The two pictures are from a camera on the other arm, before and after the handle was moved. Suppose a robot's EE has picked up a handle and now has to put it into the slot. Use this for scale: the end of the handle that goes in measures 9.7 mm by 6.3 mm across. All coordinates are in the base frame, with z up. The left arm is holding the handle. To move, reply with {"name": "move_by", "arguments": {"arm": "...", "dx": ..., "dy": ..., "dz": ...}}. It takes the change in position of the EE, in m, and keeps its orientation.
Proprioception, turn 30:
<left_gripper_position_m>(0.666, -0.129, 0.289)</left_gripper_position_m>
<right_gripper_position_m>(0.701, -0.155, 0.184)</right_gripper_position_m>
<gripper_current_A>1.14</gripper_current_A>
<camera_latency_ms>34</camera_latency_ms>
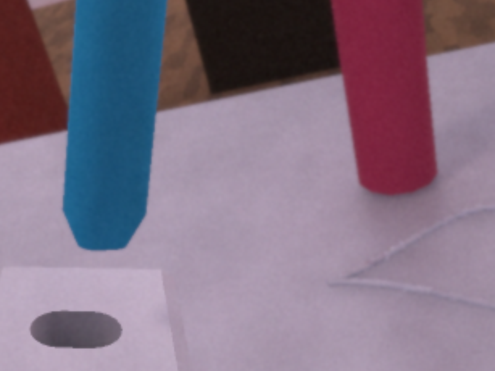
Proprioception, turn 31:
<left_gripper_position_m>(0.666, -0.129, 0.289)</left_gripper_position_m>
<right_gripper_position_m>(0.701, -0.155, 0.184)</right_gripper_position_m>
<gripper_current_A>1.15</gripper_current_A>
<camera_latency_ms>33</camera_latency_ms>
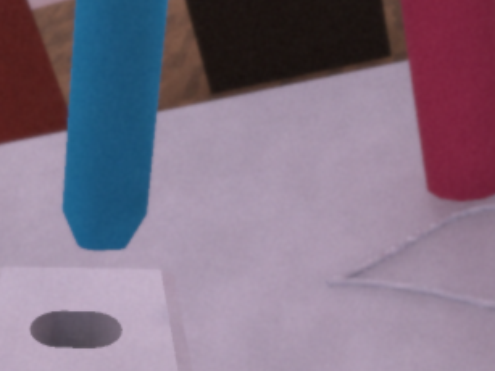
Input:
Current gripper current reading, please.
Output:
1.15 A
